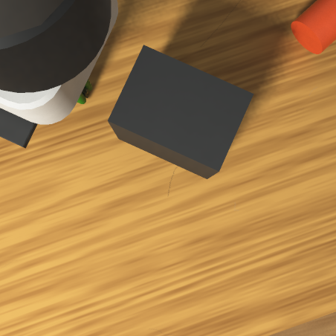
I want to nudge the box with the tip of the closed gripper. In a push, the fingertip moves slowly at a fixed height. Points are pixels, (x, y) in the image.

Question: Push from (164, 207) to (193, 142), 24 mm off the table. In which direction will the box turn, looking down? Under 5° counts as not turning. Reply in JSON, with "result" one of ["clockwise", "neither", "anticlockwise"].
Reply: {"result": "anticlockwise"}

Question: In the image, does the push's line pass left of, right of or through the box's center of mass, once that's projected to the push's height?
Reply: Right of it

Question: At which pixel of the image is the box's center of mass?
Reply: (178, 118)

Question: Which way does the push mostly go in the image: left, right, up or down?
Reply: up
